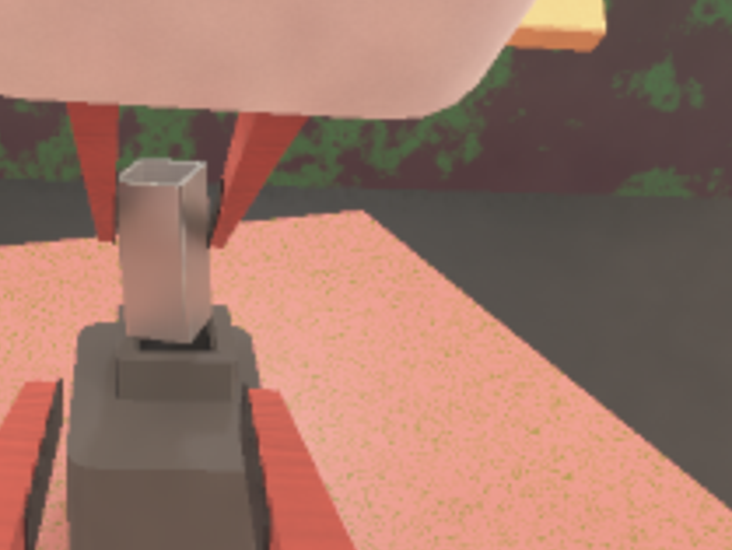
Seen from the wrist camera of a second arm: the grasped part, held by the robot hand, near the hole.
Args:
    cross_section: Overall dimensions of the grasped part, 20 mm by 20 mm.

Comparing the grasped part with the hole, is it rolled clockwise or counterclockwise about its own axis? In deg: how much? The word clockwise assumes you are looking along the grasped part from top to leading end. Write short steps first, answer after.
Across its leading end, its midline runs from (138, 319) to (201, 328)
Matched to the hole, that would run from (135, 326) to (204, 321)
So it's rolled about 24° clockwise
=> 24 degrees clockwise
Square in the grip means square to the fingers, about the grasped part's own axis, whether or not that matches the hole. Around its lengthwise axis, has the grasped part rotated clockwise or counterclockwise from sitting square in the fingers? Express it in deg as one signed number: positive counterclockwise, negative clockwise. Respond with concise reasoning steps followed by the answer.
Across its leading end, its midline runs from (138, 319) to (201, 328)
Square in the fingers, that would run from (135, 326) to (204, 321)
So it's rolled about 24° clockwise
=> -24
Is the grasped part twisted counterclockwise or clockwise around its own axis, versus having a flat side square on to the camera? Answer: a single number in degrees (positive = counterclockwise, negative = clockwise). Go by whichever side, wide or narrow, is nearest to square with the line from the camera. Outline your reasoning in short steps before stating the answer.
Across its leading end, its midline runs from (138, 319) to (201, 328)
Square to the camera, that would run from (135, 326) to (204, 321)
So it's rolled about 24° clockwise
=> -24
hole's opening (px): (175, 331)
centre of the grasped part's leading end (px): (169, 323)
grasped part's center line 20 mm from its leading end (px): (165, 260)
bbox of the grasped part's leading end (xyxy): [124, 305, 213, 344]
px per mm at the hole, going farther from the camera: 1.7
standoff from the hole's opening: 1.7 mm
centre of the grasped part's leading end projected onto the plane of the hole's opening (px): (169, 329)
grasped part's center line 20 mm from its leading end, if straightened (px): (172, 261)
